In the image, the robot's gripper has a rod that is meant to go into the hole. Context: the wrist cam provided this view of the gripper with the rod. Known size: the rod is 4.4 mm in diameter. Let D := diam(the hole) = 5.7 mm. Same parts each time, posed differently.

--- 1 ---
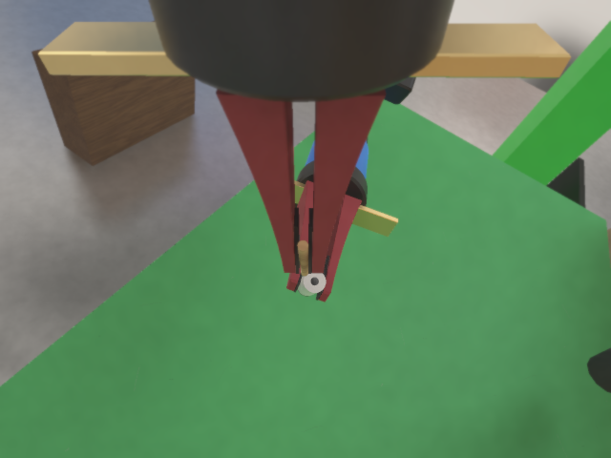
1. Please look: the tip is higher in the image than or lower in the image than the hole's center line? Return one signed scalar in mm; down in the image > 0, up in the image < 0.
-2.1

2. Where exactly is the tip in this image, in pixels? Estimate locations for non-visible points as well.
(304, 272)

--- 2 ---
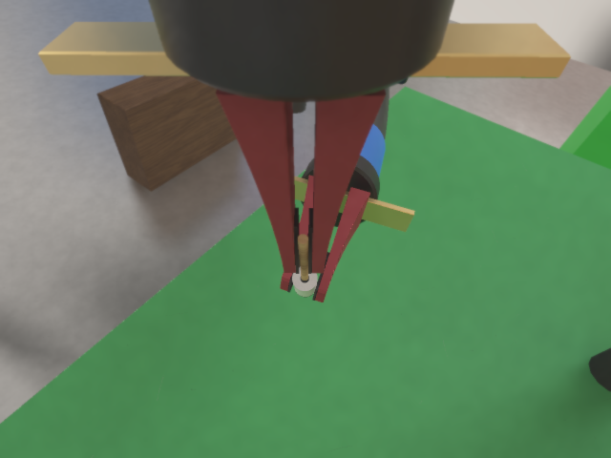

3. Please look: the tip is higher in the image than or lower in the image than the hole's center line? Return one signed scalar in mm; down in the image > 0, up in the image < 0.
0.0

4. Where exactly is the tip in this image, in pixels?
(304, 277)

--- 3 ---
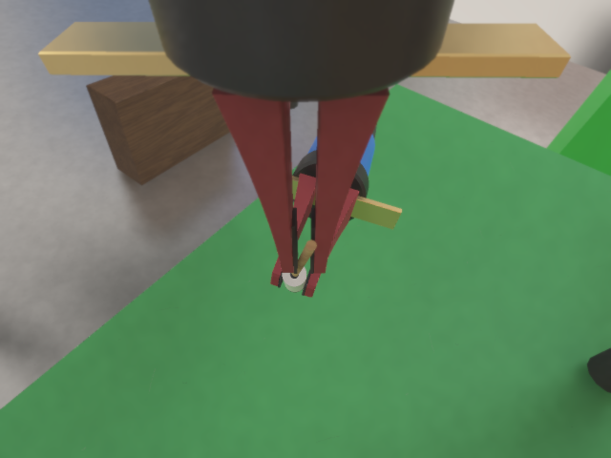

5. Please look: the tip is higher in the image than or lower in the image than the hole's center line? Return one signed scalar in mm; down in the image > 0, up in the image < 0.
+1.0

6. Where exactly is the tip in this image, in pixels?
(295, 272)

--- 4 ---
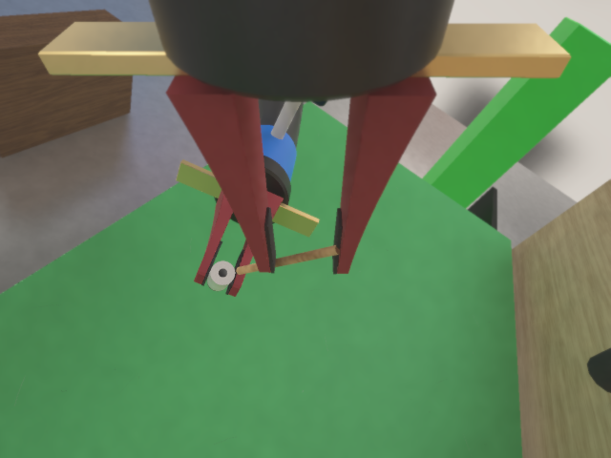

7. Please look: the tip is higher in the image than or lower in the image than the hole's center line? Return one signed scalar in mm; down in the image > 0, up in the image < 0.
+3.4

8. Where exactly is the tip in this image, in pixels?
(239, 270)

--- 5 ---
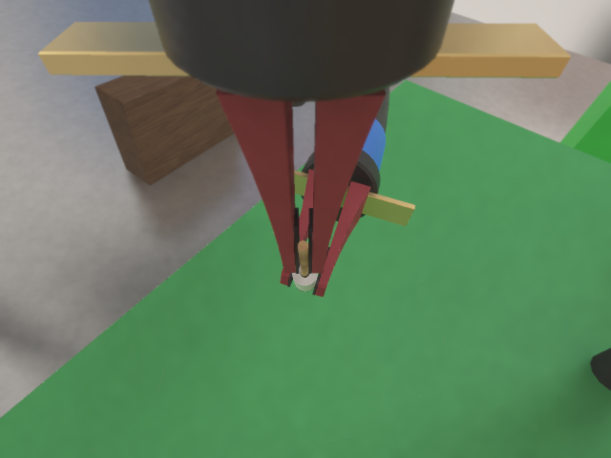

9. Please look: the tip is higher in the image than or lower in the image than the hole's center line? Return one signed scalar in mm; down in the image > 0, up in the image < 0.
+0.3

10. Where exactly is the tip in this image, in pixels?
(304, 272)

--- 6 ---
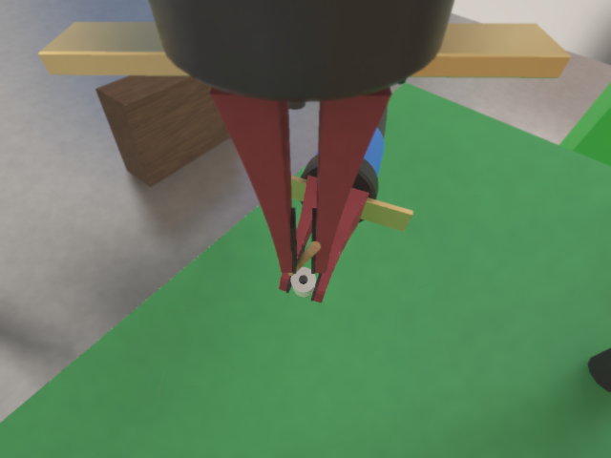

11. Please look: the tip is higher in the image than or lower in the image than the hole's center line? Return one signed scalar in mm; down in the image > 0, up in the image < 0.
-3.4

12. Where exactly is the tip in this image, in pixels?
(291, 272)

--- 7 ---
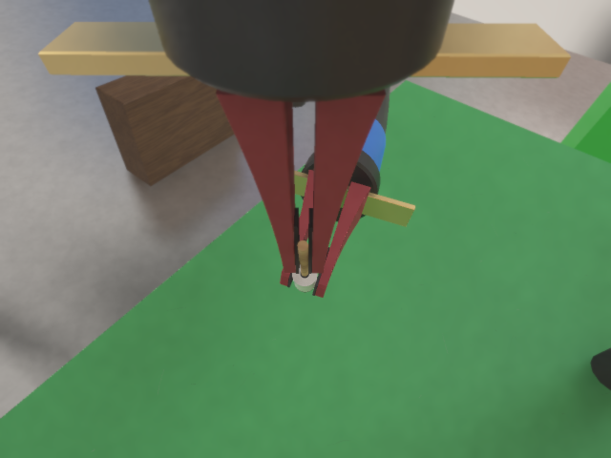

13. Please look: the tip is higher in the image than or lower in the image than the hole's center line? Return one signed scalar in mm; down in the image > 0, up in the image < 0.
0.0

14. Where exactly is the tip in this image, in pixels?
(304, 272)

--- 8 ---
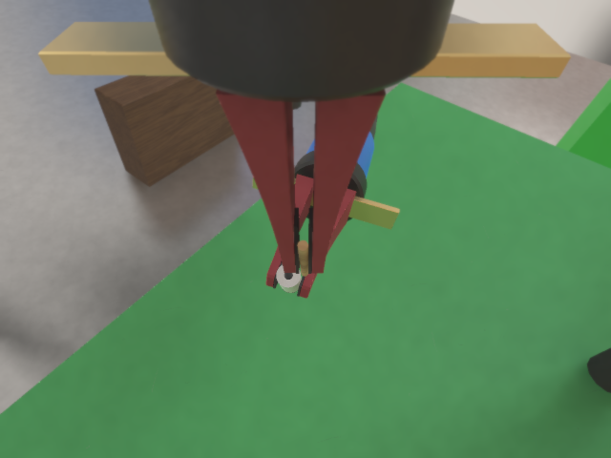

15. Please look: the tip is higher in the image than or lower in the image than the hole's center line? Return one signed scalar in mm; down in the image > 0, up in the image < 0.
+0.4

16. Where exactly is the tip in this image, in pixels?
(304, 272)
